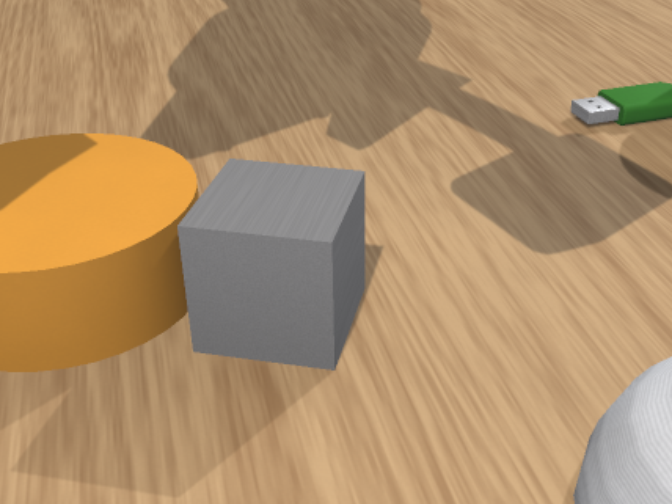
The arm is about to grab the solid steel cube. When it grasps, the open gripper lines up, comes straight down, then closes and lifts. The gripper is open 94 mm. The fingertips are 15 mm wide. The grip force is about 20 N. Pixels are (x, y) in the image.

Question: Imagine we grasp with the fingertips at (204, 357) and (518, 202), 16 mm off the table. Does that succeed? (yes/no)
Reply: no
